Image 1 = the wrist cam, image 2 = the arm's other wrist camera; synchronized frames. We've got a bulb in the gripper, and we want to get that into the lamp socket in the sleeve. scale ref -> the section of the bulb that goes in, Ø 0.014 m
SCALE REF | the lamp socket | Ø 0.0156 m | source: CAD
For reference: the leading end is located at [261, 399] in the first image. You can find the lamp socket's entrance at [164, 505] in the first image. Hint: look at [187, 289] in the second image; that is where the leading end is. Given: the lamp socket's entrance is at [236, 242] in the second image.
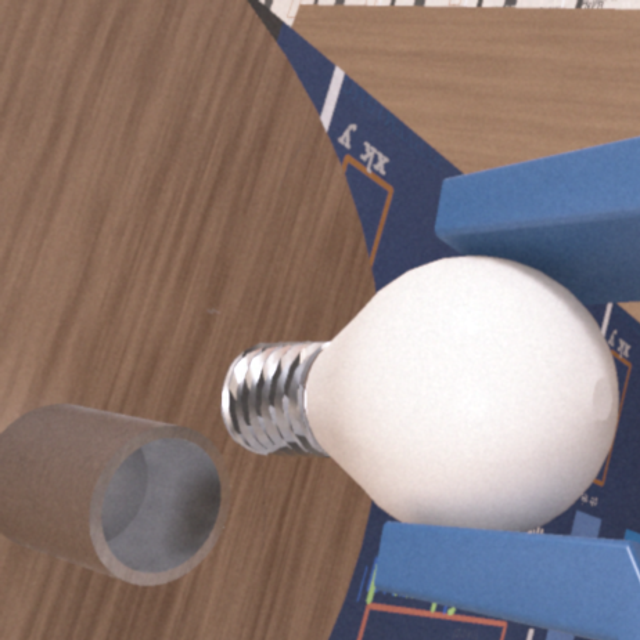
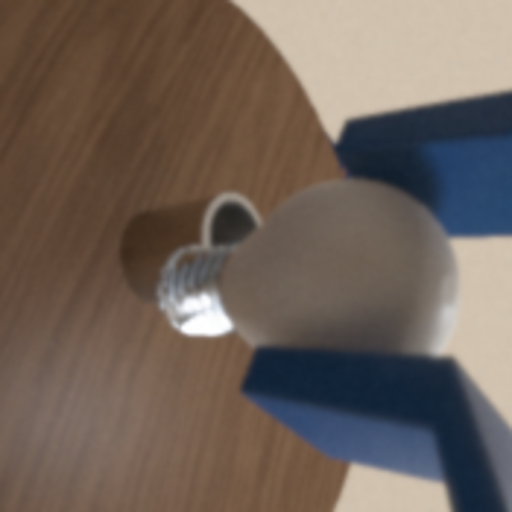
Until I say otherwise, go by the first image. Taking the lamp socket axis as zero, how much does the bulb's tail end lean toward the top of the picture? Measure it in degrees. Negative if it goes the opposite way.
+7
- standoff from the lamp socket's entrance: 0.9 mm

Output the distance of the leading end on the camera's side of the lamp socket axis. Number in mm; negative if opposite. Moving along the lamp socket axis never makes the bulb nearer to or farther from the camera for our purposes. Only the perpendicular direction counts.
-9.2

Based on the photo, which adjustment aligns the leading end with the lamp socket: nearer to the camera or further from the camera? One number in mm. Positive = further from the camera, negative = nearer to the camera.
-9.2
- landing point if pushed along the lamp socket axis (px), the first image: [256, 398]
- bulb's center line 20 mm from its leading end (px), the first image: [389, 399]
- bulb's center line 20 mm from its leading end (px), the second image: [283, 289]
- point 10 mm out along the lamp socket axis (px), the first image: [224, 521]

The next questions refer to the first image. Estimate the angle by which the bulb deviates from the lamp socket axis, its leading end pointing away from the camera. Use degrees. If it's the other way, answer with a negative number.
0
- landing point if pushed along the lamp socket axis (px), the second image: [183, 289]
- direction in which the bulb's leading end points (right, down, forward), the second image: [-0.87, -0.01, 0.49]

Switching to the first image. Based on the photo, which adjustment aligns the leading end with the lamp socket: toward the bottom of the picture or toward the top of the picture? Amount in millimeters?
14.6 mm down
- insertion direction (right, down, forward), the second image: [-0.90, 0.09, 0.43]
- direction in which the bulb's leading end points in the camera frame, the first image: [-0.87, -0.01, 0.49]
